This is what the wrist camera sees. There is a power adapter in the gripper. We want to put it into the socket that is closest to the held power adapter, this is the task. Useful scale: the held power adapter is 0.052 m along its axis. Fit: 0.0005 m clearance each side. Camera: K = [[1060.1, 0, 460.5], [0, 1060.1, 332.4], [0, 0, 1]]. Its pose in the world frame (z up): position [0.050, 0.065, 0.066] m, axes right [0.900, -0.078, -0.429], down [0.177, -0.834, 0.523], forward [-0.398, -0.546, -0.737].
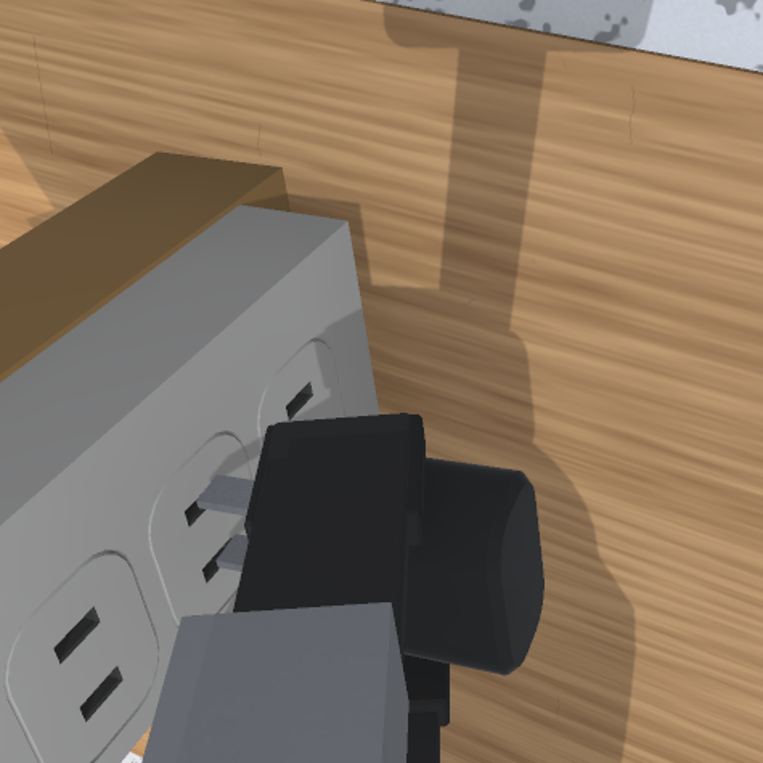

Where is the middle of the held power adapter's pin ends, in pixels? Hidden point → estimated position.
(215, 520)
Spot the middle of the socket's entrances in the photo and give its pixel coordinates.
(210, 532)
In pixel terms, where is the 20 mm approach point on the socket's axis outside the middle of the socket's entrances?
(313, 563)
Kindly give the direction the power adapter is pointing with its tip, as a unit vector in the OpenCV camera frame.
[-0.93, -0.09, 0.35]
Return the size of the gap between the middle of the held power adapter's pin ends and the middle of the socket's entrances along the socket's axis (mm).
3.4 mm
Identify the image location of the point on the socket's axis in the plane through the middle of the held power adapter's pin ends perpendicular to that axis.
(227, 537)
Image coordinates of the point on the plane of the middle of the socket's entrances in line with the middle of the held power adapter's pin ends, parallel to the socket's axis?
(198, 515)
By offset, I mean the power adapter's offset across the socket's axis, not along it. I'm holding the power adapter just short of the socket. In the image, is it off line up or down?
up
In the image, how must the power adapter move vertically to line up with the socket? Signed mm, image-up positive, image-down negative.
-1.9 mm
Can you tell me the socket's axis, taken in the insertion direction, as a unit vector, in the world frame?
[-1.00, -0.01, 0.00]
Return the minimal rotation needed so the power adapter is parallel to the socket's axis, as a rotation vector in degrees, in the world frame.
[0, -6, -2]
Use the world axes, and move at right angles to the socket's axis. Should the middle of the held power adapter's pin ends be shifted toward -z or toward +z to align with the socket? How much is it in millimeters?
-z, 1.5 mm
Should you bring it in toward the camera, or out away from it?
Out away from it
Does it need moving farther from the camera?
Yes.
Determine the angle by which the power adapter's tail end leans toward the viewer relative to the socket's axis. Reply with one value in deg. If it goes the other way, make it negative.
-2
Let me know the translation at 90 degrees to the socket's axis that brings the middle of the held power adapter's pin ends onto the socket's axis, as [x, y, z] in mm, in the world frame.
[0.0, -4.9, -1.5]
